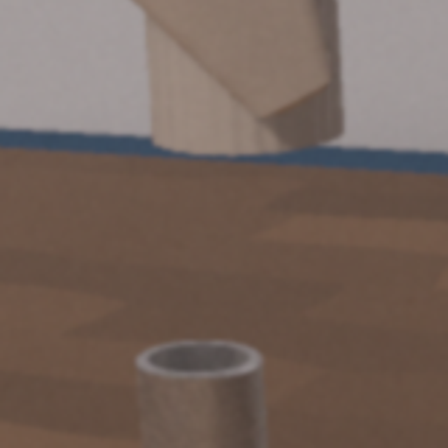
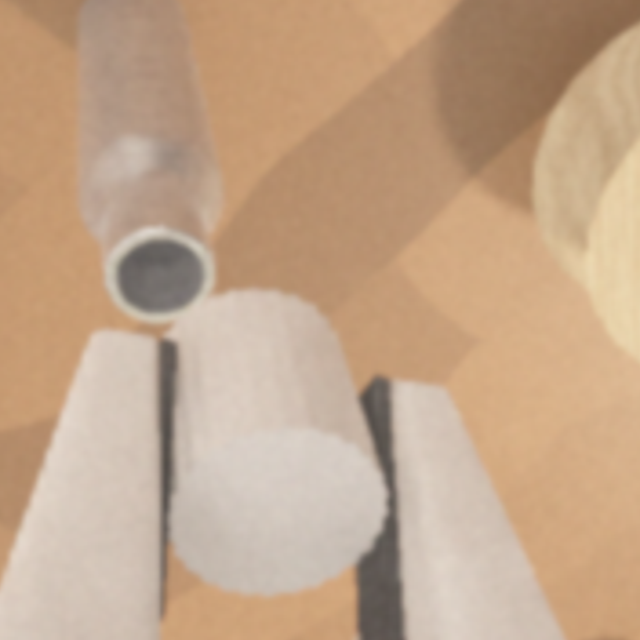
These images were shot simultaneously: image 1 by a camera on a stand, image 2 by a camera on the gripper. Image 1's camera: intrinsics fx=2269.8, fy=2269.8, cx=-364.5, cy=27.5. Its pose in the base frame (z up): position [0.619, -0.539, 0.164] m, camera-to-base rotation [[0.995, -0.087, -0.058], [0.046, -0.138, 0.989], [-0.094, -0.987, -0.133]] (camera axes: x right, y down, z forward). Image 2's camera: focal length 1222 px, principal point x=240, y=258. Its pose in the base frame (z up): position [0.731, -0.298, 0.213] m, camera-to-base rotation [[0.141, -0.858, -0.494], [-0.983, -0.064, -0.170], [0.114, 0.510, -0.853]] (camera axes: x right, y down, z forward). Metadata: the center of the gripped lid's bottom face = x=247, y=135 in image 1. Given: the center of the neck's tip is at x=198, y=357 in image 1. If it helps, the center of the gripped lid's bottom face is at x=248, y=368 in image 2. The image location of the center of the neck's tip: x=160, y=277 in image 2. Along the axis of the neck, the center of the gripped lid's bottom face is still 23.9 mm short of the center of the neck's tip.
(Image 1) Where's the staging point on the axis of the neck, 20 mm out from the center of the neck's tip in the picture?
x=186, y=165

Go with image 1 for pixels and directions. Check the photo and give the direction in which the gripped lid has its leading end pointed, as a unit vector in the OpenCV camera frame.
[0.09, 0.99, 0.13]

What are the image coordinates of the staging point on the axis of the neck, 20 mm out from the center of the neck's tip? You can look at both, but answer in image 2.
x=172, y=382

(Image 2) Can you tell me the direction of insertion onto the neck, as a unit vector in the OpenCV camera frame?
[-0.11, -0.51, 0.85]

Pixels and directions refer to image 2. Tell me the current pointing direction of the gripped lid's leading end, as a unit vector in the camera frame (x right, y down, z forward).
[-0.11, -0.51, 0.85]

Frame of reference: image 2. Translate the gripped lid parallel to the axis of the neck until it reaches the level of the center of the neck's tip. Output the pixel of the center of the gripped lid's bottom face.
x=222, y=243

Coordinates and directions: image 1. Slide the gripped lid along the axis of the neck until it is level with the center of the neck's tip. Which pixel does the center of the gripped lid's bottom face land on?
x=261, y=372

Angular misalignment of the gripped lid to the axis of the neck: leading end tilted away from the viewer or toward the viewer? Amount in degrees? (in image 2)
0°

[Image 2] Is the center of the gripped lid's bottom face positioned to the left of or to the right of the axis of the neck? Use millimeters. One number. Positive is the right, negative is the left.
7.5

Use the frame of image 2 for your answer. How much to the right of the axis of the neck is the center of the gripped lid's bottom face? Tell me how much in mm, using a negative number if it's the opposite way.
7.5

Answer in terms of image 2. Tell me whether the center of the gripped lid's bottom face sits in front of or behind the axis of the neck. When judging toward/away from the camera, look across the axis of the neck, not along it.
In front
